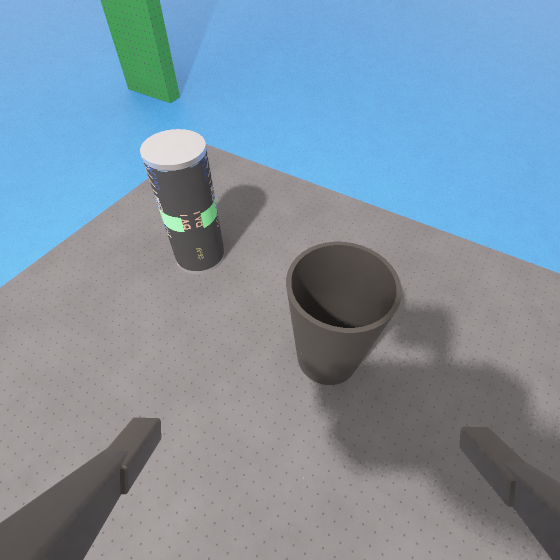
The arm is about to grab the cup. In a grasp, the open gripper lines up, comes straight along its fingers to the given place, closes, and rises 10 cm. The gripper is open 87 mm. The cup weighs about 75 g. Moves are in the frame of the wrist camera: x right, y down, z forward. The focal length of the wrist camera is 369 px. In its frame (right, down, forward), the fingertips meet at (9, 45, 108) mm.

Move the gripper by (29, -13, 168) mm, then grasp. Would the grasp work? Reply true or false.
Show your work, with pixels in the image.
Open fingertips: (272, 321) and (388, 324)
Their height above the table: 67 mm
Way in: clear.
The fingers overlap it by 47 mm from their tips.
Width at the pads: 67 mm
Once gripped, the pads press on it about 15° from head-on.
Weight: about 75 g
Center of mass: (333, 326)
The pads can hold that.
Answer: true

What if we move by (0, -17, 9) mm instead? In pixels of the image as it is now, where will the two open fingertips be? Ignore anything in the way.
(170, 365) and (445, 372)

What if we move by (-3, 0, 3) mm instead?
(153, 425) and (443, 433)

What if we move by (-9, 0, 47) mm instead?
(176, 384) and (383, 389)

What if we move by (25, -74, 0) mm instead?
(247, 178) and (545, 183)
